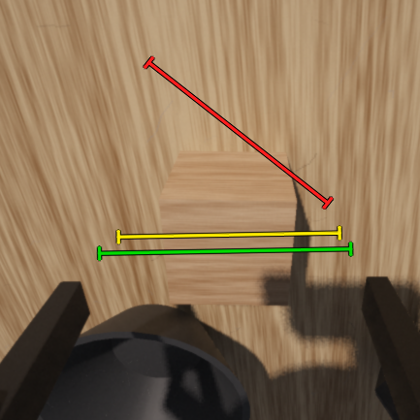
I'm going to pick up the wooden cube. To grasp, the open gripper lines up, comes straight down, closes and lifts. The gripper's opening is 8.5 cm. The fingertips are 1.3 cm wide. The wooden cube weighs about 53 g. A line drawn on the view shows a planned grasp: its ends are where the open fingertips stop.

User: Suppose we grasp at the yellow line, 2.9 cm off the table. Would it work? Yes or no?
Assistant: Yes
